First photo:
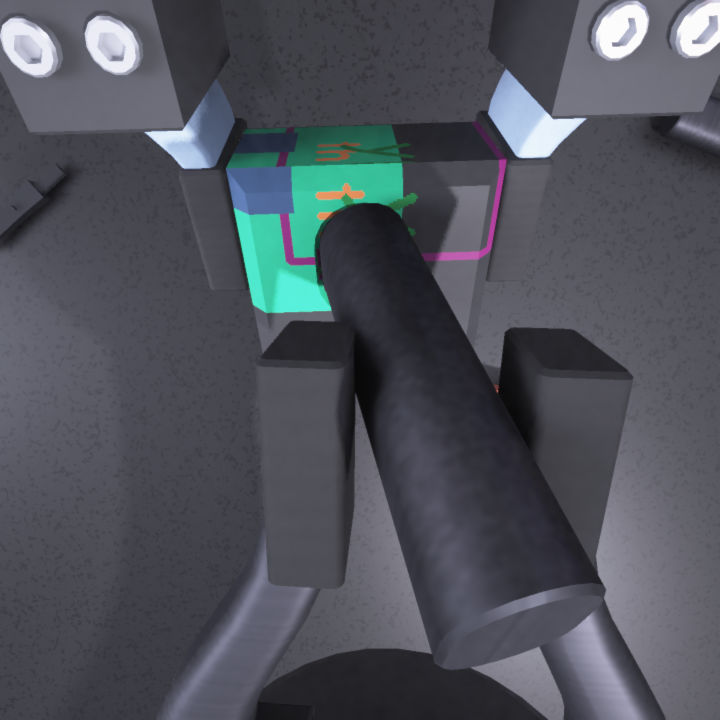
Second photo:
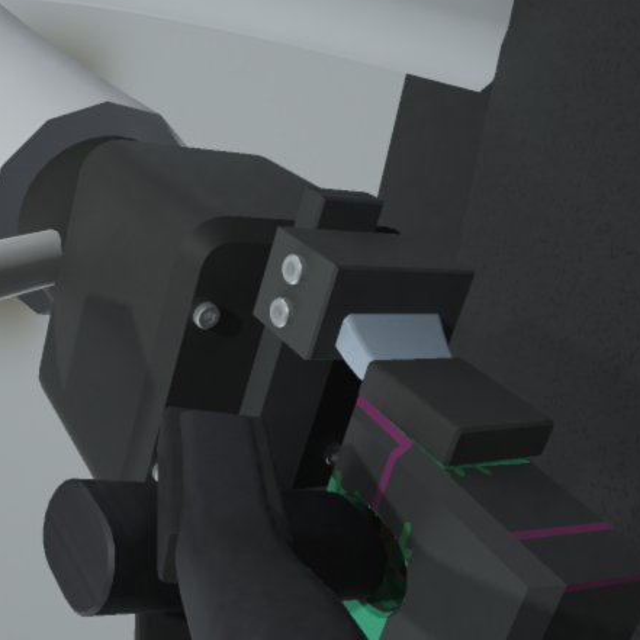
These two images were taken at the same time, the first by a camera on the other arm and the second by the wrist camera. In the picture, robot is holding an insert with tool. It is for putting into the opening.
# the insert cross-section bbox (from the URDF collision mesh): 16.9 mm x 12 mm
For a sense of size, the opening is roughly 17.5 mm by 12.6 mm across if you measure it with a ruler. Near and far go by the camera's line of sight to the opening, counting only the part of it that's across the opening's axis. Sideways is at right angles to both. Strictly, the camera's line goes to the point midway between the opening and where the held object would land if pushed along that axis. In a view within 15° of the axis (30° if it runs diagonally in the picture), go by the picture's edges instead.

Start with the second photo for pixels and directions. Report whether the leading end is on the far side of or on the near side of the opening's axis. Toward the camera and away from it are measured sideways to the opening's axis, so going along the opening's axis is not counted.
Far side

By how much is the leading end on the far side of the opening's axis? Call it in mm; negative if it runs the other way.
1.8

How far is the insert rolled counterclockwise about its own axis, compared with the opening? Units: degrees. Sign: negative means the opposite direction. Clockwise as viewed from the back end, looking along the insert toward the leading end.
1

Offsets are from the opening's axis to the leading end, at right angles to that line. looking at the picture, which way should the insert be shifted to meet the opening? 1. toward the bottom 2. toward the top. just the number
1

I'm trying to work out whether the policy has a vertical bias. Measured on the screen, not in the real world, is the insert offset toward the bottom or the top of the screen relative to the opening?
Top

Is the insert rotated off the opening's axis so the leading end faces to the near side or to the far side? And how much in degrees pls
12° to the far side
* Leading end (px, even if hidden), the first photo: [363, 256]
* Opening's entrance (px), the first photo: [363, 265]
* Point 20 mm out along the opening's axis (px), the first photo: [370, 354]
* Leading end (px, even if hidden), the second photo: [344, 543]
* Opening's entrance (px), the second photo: [363, 553]
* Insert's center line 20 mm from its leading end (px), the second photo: [247, 544]
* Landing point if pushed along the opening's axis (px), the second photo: [353, 542]
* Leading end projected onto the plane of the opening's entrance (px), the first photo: [362, 250]
